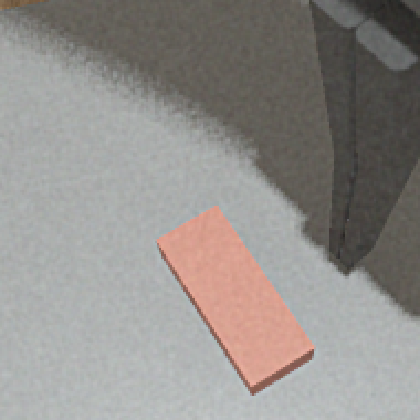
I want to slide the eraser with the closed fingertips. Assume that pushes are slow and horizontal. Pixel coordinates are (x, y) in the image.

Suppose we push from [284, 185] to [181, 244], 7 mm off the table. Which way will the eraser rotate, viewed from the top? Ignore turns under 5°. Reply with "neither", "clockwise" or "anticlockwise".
anticlockwise
